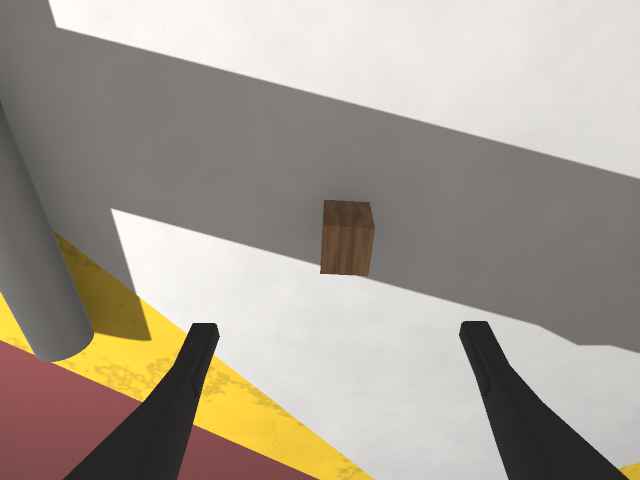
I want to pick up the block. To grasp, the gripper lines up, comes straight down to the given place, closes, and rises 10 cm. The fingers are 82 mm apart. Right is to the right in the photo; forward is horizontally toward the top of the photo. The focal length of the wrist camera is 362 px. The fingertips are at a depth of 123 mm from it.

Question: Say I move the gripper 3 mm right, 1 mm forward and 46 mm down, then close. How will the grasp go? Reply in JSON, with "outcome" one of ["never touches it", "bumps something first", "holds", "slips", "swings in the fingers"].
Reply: {"outcome": "never touches it"}

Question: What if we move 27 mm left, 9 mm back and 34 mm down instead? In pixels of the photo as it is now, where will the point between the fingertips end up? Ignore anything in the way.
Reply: [273, 286]

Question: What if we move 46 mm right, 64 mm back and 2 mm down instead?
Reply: [439, 435]

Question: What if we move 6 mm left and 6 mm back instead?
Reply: [319, 340]

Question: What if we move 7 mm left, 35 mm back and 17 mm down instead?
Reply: [318, 359]
